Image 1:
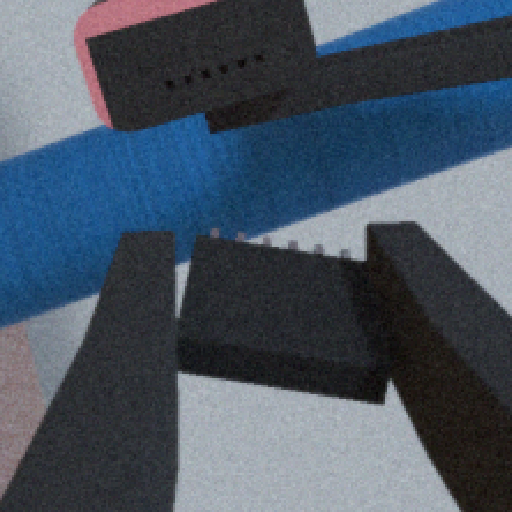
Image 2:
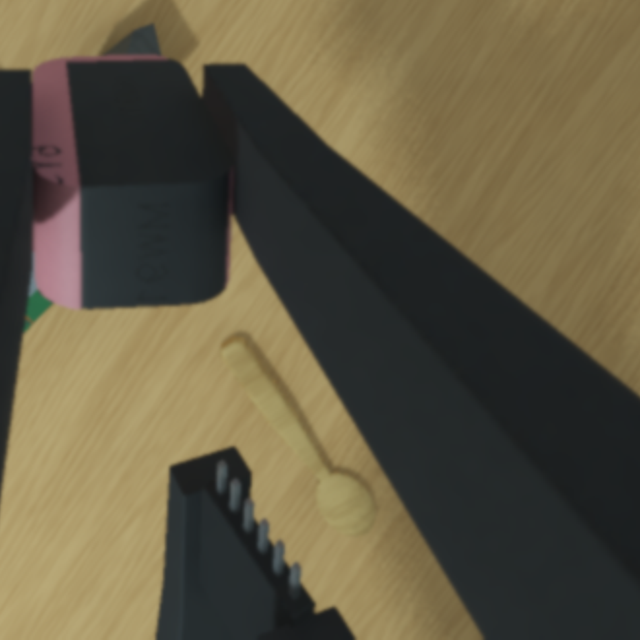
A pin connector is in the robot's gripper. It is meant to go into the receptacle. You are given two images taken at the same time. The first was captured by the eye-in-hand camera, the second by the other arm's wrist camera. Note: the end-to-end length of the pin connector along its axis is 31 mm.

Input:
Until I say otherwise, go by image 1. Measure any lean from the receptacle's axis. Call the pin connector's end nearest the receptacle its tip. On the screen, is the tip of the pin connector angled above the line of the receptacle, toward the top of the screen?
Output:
Yes
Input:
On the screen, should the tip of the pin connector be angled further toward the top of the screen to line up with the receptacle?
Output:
No
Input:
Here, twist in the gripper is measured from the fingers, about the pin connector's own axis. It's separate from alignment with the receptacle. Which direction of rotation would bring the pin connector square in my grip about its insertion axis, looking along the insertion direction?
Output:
Counterclockwise
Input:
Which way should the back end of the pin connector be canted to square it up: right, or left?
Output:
It should be canted right.
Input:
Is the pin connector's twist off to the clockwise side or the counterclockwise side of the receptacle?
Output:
clockwise
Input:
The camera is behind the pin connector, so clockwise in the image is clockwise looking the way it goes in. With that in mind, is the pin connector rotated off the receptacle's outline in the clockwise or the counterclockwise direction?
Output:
It's rotated off in the clockwise direction.
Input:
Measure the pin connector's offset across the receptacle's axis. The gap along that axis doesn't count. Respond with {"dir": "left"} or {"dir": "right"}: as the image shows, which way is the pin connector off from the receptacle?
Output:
{"dir": "right"}
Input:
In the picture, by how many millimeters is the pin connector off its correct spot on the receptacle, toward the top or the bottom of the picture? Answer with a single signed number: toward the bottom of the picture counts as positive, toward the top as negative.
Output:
+14.5 mm
